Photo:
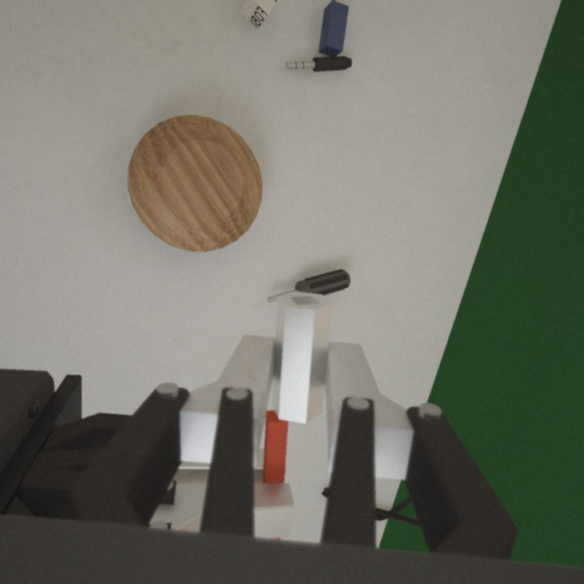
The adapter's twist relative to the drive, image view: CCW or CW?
CCW
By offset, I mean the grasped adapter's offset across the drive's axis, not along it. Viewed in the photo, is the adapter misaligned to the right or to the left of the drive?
Right
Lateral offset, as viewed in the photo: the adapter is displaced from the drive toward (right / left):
Right
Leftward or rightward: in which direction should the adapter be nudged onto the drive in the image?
Leftward
